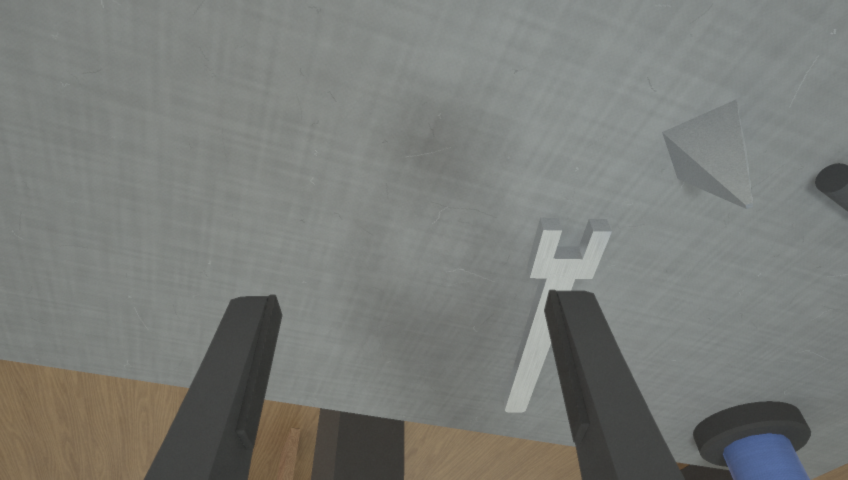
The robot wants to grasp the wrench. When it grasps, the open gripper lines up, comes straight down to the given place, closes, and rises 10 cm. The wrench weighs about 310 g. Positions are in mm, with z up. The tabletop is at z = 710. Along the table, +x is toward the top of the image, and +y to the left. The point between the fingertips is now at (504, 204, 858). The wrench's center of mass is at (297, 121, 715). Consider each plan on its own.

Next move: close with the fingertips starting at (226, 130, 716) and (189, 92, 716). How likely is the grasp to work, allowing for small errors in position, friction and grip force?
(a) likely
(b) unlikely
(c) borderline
b

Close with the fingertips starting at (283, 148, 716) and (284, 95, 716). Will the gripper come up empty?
No.

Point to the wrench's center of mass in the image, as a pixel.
(541, 325)

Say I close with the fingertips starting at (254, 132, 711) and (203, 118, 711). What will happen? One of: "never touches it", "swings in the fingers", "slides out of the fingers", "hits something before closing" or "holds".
hits something before closing

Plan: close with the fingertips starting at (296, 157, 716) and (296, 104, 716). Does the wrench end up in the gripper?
Yes.

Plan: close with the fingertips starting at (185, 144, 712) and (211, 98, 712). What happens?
It swings in the fingers, since they grip too far from its center of mass.

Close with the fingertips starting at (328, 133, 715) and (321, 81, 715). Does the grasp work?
Yes

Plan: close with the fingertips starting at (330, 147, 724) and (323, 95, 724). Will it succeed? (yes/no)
no

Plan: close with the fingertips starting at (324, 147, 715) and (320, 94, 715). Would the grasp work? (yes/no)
yes

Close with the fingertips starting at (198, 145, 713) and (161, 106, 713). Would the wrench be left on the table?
Yes

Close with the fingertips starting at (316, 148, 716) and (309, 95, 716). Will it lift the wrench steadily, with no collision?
Yes
